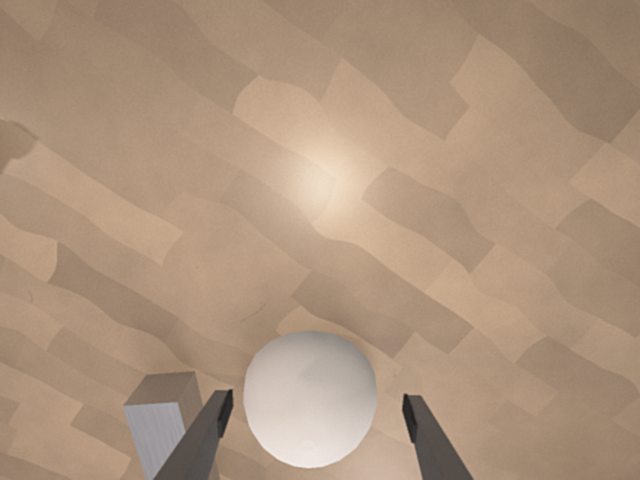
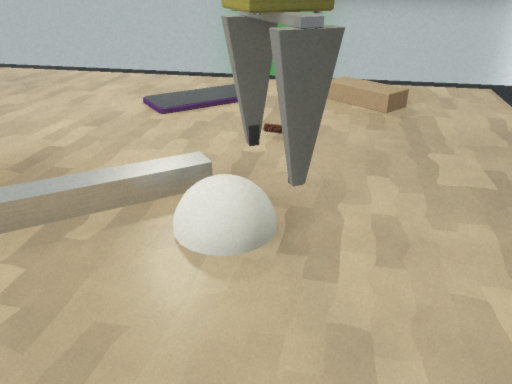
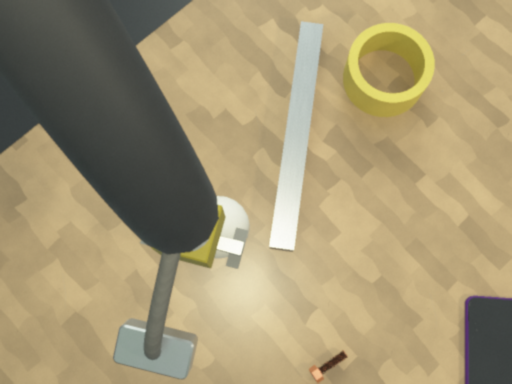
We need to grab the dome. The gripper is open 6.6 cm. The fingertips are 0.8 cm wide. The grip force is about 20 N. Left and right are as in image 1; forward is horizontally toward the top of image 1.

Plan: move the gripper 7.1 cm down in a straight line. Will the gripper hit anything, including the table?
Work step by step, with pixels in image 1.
Path of the gripper's tip: [317, 399] to [319, 310]
Height above the table: 4.5 cm to -2.7 cm
After 4.6 cm, a finger hits the table at [384, 342].
Answer: Yes
